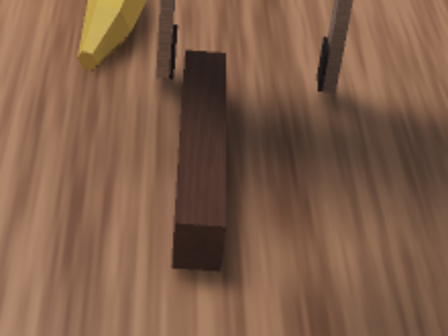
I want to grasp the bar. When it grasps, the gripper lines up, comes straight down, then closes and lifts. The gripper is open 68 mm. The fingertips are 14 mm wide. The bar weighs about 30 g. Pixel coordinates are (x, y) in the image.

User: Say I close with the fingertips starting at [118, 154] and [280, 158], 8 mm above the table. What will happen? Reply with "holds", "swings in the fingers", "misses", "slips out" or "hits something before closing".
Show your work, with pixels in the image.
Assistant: Way in: clear.
The fingers overlap it by 14 mm from their tips.
Width at the pads: 19 mm
Once gripped, the pads press on it head-on.
Weight: about 30 g
Center of mass: [201, 149], 0 mm horizontally from the middle of where it's gripped
The pads can hold that.
Answer: holds
